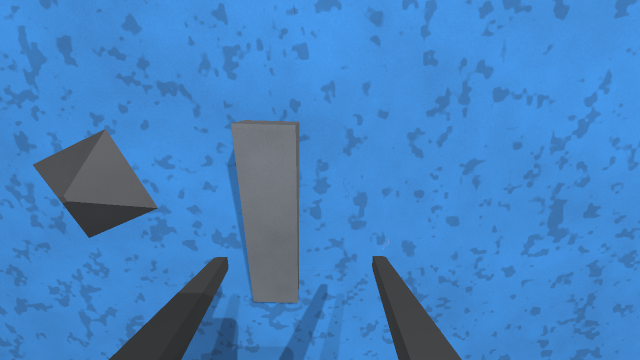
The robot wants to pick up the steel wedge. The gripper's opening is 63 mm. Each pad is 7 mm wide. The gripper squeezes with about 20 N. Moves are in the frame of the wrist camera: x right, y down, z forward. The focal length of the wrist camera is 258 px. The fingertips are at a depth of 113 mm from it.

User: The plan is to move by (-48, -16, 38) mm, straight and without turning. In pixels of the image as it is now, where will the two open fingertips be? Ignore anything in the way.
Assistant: (169, 214) and (277, 213)

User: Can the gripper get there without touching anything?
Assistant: No
